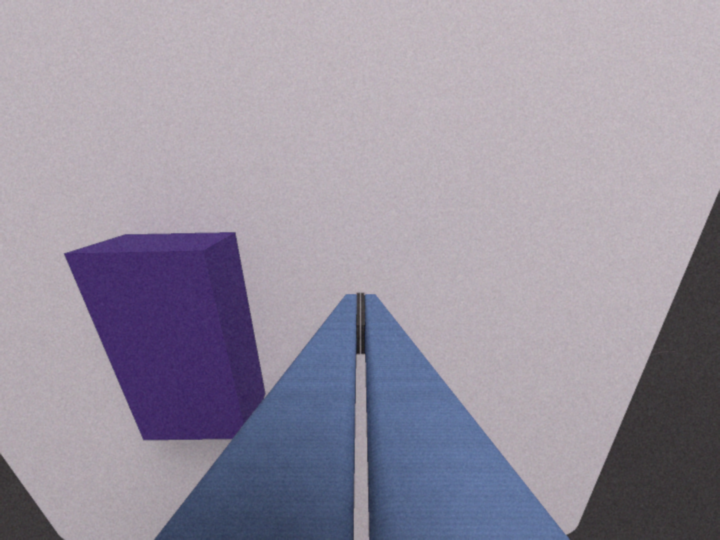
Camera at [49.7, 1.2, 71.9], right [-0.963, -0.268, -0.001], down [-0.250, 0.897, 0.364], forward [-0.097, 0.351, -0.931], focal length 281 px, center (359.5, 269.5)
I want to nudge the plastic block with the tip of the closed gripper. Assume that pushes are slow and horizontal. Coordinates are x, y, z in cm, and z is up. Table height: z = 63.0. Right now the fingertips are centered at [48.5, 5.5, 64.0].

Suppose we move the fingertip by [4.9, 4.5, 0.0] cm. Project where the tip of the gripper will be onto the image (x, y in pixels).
[195, 380]

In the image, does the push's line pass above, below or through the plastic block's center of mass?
Below it

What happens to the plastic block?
It slides, and turns clockwise by about 40° (seen from above).

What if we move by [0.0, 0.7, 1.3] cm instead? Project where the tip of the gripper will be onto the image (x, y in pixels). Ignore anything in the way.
[354, 348]

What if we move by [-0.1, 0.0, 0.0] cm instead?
[362, 306]
